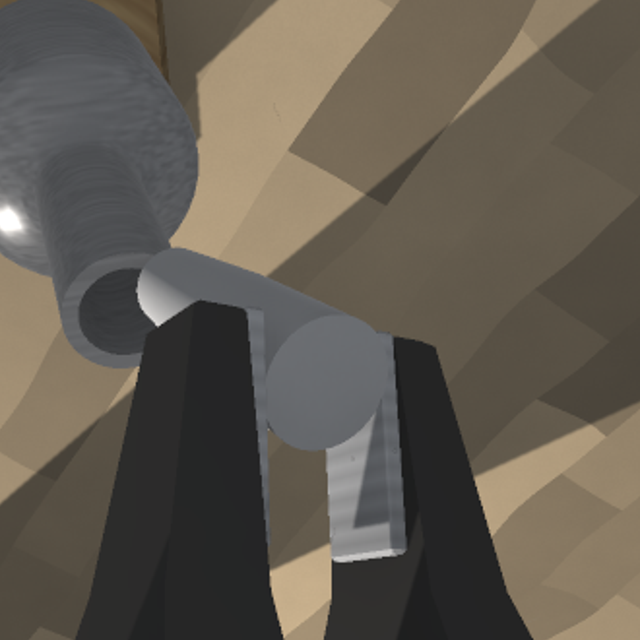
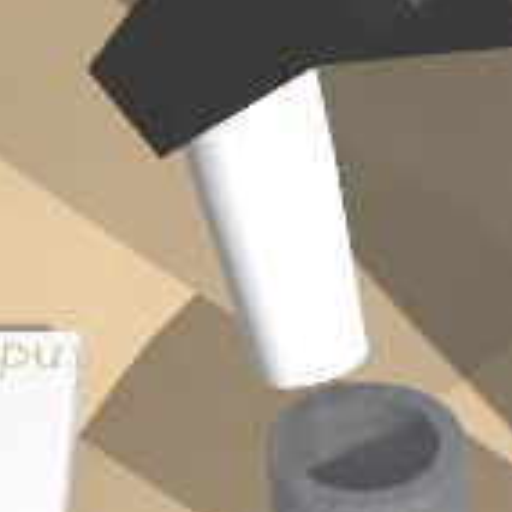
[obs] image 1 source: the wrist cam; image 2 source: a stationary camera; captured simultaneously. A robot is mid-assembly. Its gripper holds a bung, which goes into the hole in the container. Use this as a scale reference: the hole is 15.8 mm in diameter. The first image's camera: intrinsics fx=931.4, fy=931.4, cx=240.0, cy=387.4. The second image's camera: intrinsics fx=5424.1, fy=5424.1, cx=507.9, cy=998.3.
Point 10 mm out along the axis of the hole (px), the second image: [362, 369]
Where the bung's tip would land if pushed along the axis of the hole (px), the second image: [314, 400]

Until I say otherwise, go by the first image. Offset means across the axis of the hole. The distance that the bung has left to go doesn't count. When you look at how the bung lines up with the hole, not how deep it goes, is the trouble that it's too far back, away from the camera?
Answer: No

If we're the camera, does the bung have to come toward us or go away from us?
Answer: away from us
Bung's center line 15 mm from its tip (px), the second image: [279, 232]
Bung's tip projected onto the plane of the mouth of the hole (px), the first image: [167, 270]
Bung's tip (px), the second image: [311, 360]
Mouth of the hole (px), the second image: [365, 444]

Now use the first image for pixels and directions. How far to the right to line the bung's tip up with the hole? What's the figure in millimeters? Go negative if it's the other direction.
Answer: -8

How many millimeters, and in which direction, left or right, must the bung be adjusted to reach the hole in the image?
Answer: 8 mm, left
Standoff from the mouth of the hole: 5 mm

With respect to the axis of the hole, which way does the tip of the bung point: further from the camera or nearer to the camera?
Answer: Further

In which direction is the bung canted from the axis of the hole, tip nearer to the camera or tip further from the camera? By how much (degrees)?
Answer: 10° further
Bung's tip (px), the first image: [174, 286]

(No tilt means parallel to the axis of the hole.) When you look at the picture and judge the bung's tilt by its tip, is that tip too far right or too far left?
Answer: The tip is too far left.

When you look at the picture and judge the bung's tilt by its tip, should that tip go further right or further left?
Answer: The tip should go further right.
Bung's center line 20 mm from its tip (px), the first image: [231, 323]
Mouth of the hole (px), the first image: [128, 312]
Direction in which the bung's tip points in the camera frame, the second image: [0.21, 0.83, 0.51]
